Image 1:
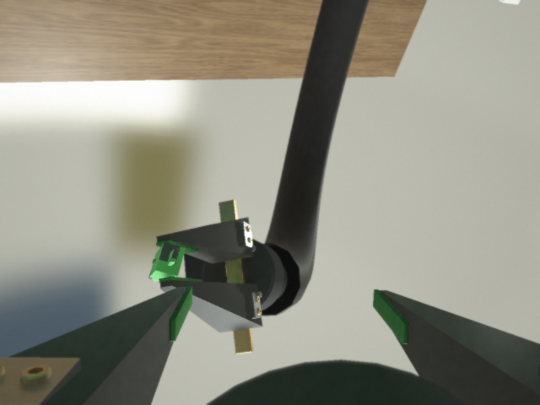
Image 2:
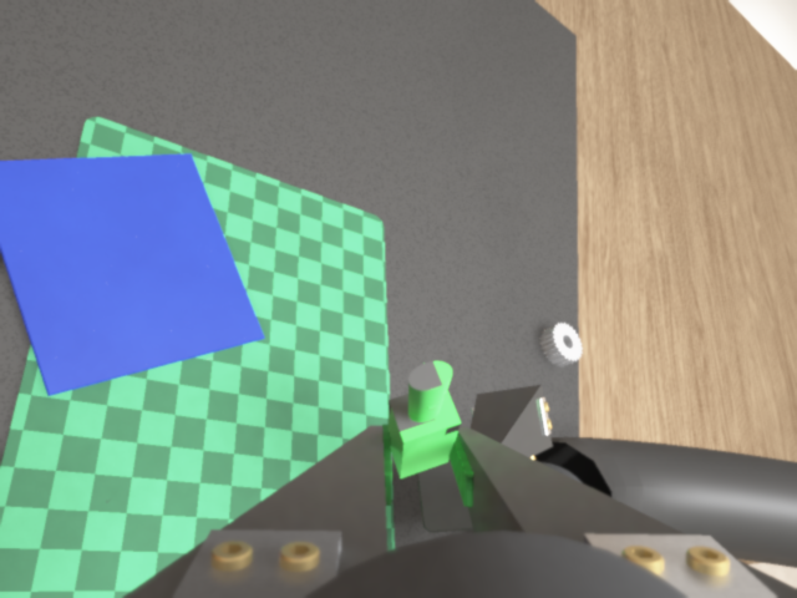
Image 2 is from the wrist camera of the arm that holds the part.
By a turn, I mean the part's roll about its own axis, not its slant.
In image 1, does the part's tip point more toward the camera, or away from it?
Toward
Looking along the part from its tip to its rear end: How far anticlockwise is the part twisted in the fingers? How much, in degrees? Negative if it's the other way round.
-19.7
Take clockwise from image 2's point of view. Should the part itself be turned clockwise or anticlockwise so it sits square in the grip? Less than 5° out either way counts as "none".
Clockwise
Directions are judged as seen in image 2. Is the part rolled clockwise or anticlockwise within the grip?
Anticlockwise
